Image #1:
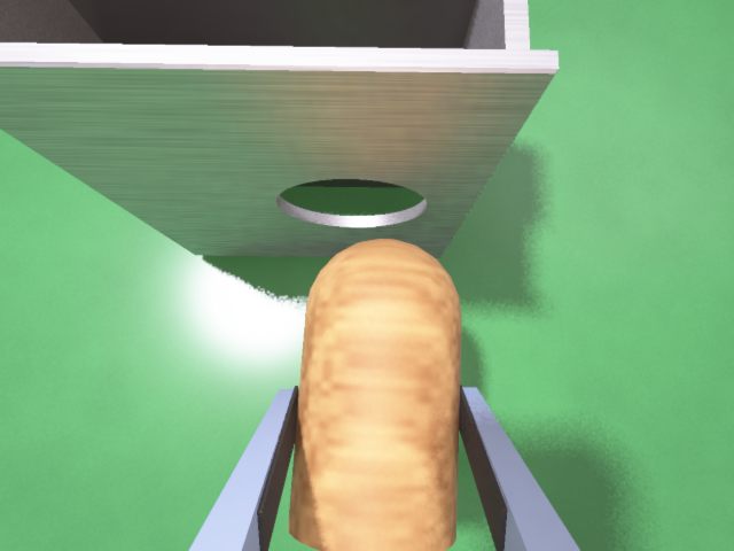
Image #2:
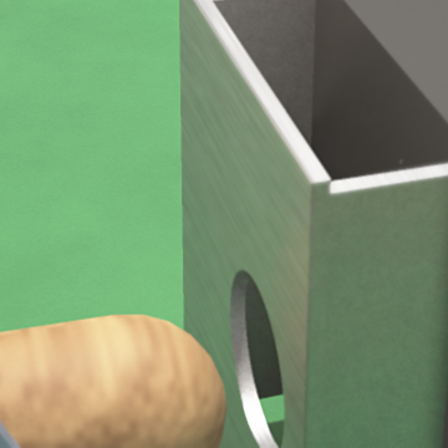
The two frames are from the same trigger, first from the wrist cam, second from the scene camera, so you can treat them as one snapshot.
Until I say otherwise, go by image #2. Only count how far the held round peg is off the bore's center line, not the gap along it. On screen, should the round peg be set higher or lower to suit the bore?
higher
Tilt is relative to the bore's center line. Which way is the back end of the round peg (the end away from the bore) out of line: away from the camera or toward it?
Away from the camera
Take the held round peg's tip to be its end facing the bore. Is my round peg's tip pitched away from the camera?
No.
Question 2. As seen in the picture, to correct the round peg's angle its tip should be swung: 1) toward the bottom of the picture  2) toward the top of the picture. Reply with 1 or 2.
2
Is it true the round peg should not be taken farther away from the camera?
No
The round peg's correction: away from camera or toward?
Away from the camera.
